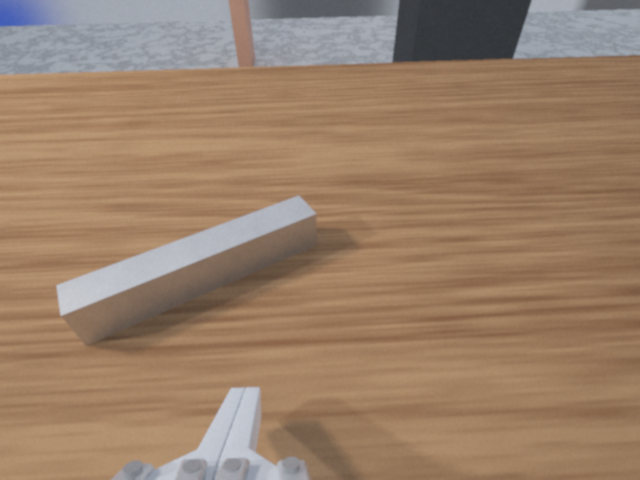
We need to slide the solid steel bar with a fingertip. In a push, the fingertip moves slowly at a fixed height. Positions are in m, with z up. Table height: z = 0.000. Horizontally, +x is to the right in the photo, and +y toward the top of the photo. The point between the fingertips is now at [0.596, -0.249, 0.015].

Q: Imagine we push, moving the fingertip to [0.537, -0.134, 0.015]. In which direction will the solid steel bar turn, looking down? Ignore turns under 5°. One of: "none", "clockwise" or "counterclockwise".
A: clockwise

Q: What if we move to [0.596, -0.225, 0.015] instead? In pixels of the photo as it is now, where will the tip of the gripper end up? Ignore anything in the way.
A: [254, 344]

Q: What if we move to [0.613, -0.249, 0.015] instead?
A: [291, 402]

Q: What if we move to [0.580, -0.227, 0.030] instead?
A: [209, 330]

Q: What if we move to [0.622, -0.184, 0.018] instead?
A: [316, 269]
